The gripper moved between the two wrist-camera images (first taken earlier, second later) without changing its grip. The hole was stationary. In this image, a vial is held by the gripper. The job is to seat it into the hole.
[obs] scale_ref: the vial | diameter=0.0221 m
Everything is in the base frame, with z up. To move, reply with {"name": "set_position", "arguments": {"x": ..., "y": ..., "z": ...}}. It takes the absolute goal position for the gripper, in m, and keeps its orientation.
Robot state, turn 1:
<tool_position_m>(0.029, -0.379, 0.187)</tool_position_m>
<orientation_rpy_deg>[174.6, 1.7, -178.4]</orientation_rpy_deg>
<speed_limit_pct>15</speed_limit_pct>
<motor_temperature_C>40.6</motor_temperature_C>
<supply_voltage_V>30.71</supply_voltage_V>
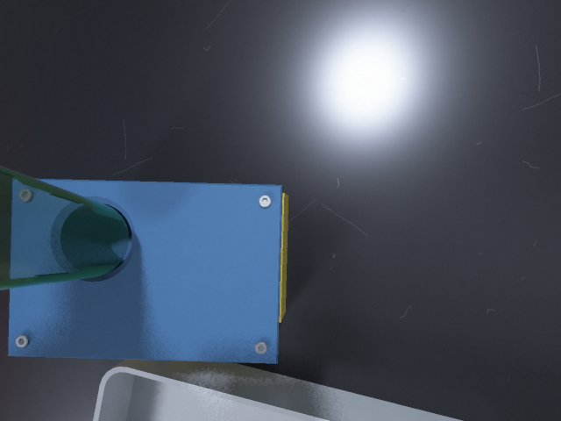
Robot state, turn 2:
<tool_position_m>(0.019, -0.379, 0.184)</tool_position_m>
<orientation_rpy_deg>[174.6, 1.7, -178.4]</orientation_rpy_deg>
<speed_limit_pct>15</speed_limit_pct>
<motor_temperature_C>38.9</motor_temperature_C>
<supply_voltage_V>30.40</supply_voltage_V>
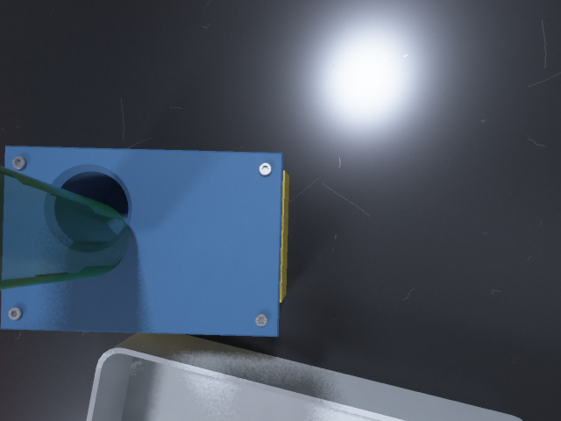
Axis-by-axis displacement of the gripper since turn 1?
(-0.010, 0.000, -0.003)
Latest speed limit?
15%
